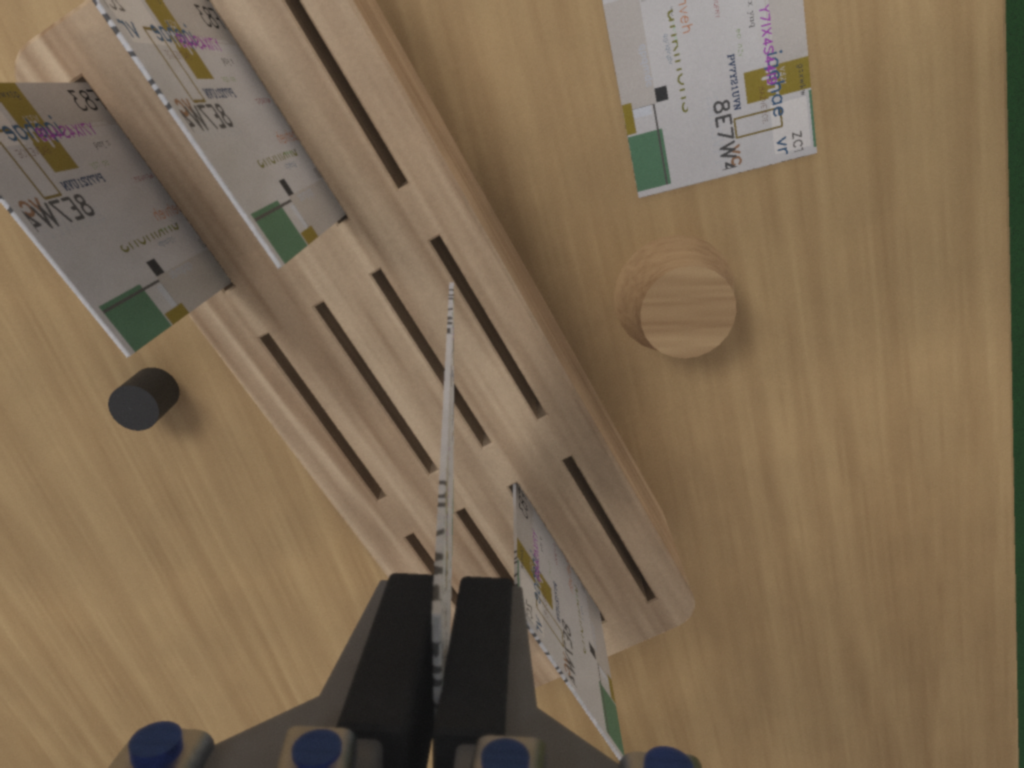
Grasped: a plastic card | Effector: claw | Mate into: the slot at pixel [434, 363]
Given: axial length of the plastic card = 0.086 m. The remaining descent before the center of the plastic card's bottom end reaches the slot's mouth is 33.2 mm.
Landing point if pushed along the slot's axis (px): [460, 346]
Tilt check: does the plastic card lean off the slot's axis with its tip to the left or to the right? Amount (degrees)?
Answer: Left, 5°
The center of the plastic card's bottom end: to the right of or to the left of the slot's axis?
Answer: Right
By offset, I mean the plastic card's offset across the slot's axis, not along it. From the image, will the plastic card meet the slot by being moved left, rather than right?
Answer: Yes
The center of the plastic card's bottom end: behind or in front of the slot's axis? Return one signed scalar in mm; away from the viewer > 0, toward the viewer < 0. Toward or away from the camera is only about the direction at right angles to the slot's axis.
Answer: -6
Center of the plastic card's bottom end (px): [451, 397]
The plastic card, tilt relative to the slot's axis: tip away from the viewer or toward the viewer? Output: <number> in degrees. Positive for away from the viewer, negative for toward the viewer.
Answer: -7
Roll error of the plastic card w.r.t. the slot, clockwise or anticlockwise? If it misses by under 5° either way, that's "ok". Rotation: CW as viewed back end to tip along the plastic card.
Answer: Clockwise
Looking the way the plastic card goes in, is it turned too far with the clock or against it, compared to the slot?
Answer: With it
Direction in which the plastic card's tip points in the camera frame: [-0.06, -0.50, 0.86]
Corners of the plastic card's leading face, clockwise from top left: [449, 288], [453, 288], [453, 489], [449, 489]
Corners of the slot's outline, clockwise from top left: [370, 274], [380, 269], [491, 443], [482, 448]
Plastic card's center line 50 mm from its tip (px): [446, 559]
